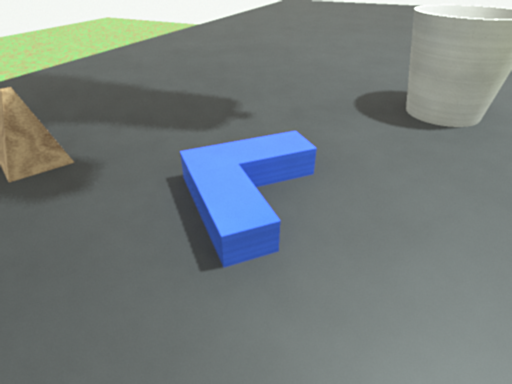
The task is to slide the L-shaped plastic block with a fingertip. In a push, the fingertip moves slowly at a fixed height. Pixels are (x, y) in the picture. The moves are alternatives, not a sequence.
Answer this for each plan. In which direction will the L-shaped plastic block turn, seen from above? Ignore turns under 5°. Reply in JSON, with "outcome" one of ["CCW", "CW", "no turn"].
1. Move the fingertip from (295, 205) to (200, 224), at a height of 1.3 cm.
{"outcome": "CW"}
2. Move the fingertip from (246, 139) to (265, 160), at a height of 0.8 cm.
{"outcome": "CW"}
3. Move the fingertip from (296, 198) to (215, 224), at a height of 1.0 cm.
{"outcome": "CW"}
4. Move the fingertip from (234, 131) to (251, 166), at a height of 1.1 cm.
{"outcome": "CW"}
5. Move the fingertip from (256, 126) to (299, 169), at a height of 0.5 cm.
{"outcome": "CW"}
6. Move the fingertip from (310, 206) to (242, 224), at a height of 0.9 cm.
{"outcome": "CW"}
